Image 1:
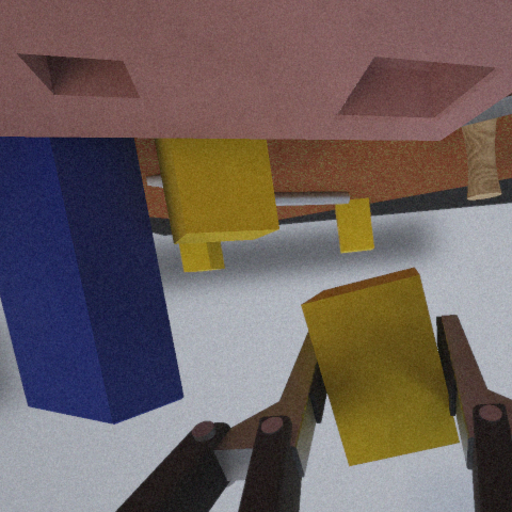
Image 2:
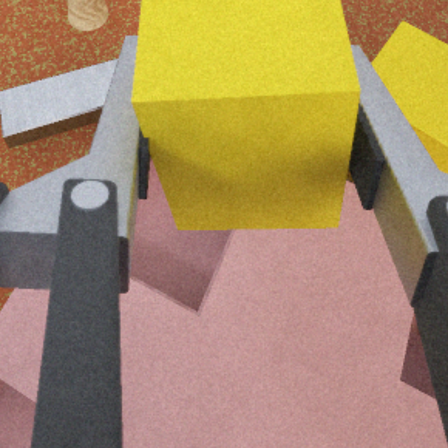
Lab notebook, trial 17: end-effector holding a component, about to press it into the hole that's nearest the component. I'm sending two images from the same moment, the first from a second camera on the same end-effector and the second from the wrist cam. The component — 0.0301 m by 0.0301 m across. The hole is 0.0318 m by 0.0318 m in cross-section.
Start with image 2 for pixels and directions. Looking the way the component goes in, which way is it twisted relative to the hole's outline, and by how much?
Counterclockwise, 24.6°

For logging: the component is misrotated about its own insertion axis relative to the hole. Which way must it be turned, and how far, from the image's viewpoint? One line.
clockwise 24.6 degrees

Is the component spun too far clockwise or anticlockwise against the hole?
anticlockwise

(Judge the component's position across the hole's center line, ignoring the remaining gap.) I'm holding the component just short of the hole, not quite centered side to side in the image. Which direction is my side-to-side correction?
Leftward.

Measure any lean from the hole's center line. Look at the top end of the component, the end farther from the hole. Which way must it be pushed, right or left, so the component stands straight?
Right

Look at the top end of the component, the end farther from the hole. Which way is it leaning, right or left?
Left

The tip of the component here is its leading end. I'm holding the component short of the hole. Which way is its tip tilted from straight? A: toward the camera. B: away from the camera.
A
